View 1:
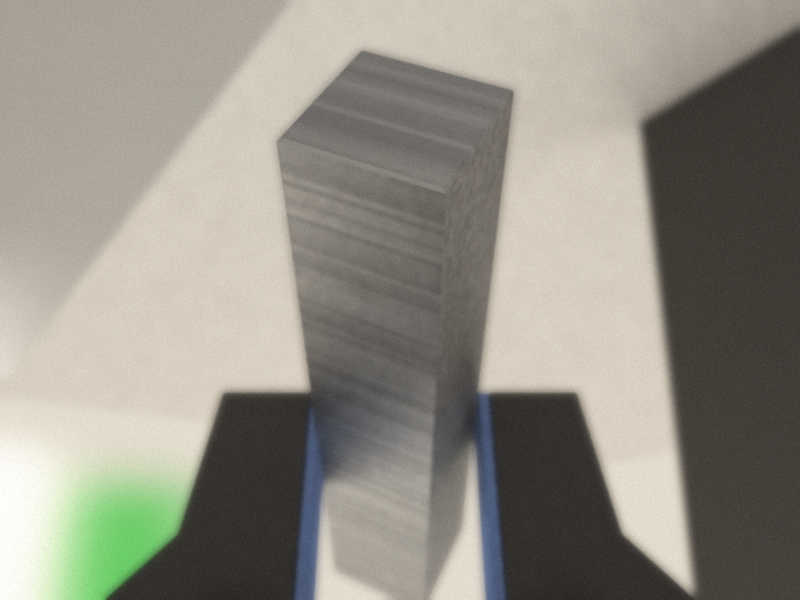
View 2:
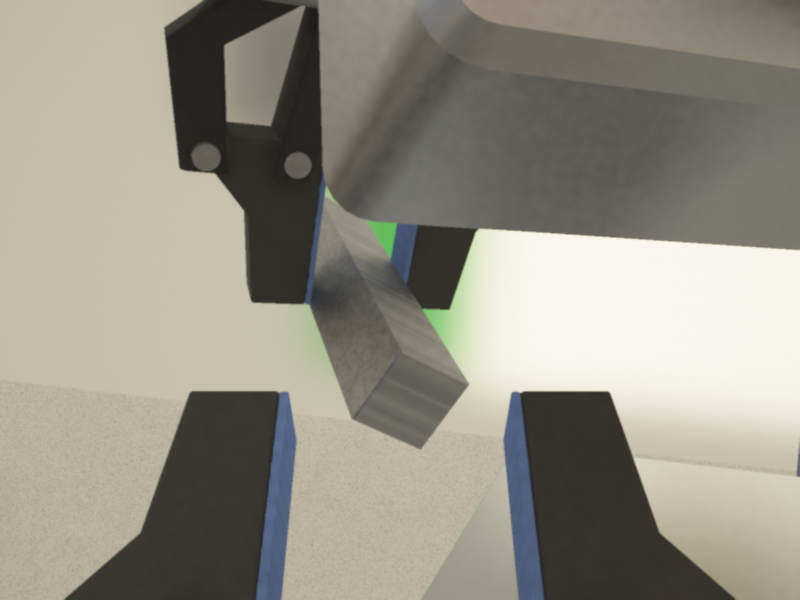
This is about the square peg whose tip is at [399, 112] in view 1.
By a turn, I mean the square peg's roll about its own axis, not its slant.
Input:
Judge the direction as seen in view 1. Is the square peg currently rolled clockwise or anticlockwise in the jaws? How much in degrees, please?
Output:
Clockwise, 26°
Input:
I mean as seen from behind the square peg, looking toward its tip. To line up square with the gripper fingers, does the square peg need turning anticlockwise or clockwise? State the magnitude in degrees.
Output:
Clockwise, 26°
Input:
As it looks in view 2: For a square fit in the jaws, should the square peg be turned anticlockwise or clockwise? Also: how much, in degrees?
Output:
Anticlockwise, 26°
